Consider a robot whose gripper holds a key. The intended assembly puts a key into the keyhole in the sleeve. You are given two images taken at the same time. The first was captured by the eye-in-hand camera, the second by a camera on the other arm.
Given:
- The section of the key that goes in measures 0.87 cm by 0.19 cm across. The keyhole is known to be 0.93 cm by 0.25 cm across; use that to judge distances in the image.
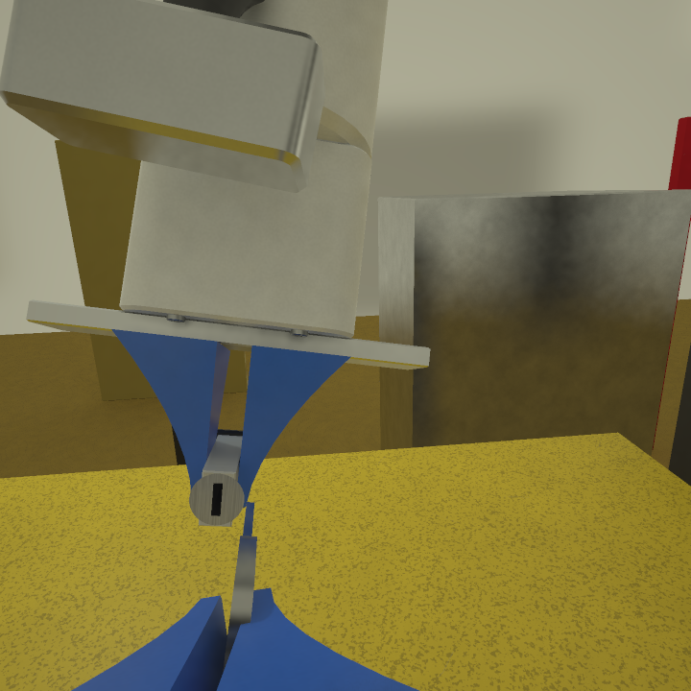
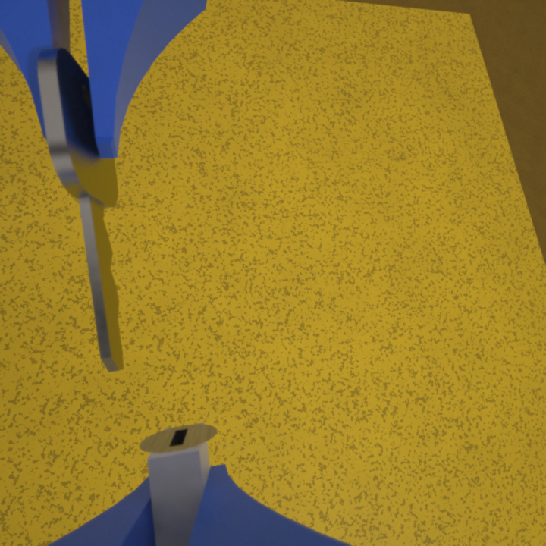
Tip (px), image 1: (248, 514)
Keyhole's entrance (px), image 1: (216, 499)
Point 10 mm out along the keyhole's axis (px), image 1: (211, 516)
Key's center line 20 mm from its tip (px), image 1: (244, 555)
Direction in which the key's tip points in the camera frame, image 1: [-0.15, -0.09, 0.98]
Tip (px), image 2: (116, 369)
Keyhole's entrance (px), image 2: (179, 437)
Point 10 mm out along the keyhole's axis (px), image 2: (173, 385)
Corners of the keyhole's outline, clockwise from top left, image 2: (175, 430), (188, 428), (182, 445), (168, 447)
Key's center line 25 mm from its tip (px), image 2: (97, 235)
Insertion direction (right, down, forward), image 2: [0.12, 0.99, -0.06]
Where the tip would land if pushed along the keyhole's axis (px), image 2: (124, 451)
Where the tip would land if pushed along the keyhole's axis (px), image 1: (253, 489)
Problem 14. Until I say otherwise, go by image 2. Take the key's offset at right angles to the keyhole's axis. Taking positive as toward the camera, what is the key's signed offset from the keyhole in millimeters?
+1.1 mm
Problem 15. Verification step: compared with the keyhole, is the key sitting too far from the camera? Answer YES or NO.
NO
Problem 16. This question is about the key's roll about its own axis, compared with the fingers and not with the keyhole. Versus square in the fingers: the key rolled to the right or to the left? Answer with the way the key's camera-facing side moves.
Left
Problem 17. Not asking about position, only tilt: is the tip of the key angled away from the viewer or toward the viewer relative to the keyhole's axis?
Away
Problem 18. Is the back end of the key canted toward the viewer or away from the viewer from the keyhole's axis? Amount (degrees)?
Toward, 2°
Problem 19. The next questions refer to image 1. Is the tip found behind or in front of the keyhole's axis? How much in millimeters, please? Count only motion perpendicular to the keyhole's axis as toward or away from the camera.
In front, 4.7 mm
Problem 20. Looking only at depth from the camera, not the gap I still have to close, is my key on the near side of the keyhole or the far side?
It's on the near side.
